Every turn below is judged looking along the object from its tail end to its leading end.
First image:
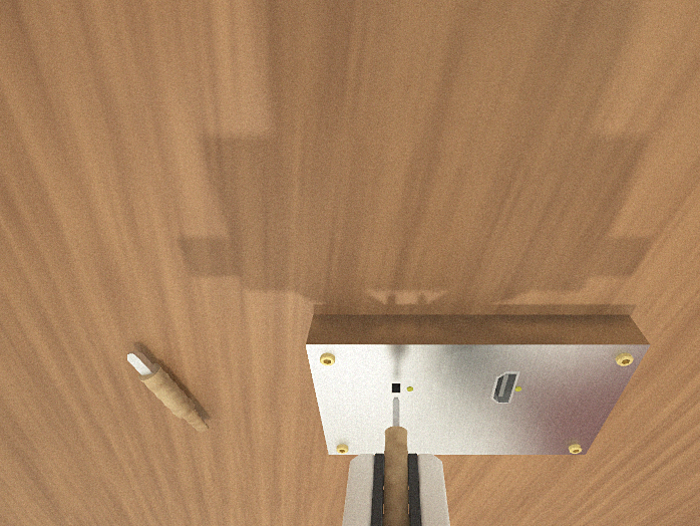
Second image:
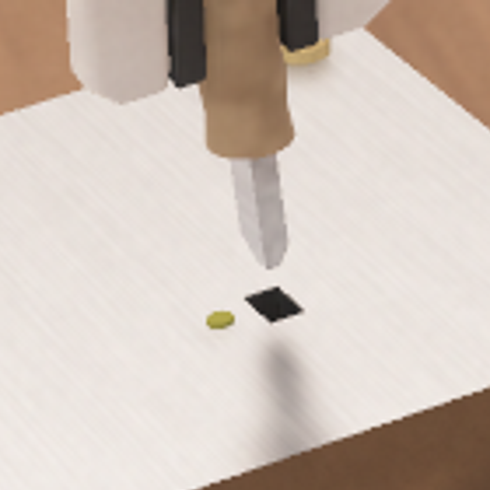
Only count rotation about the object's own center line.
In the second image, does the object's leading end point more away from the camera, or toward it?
away
